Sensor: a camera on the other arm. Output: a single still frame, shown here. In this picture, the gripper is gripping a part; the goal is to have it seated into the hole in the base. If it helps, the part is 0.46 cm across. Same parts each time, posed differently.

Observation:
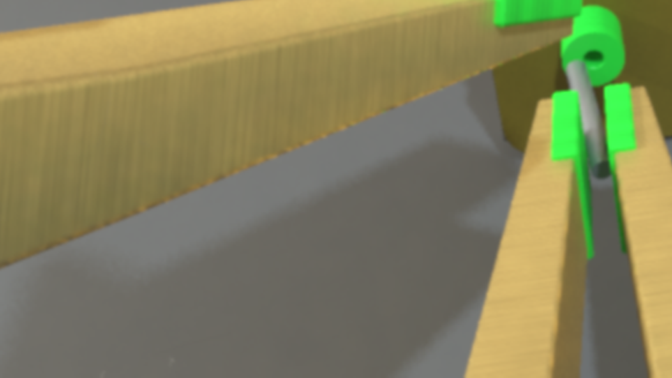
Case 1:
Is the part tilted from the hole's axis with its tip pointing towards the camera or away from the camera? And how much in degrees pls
Towards, 4°
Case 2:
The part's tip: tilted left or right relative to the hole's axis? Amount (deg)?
Left, 7°
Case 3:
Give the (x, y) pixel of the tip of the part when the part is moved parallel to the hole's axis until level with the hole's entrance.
(576, 64)

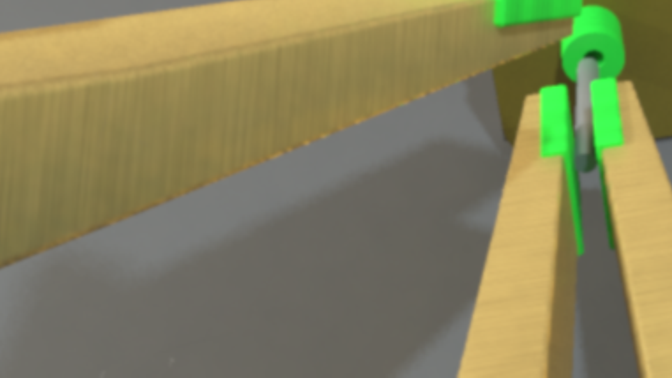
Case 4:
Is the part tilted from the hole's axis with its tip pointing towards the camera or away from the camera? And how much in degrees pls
0°
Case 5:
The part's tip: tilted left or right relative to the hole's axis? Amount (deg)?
Right, 3°
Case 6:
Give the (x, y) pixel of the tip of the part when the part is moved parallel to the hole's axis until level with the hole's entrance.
(587, 59)

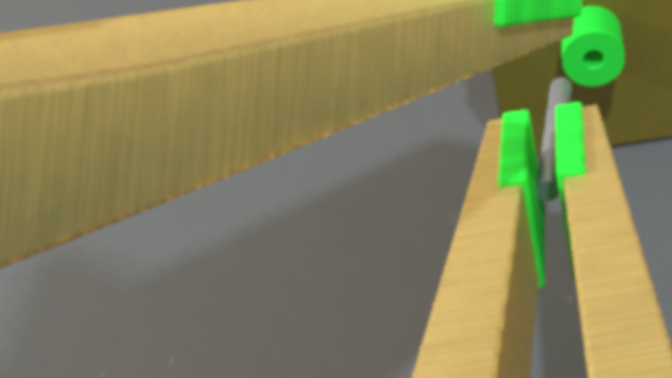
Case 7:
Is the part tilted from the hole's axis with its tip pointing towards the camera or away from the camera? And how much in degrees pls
0°
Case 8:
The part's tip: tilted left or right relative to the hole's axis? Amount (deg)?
Right, 5°
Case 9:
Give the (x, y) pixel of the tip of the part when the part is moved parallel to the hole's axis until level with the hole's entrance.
(560, 64)
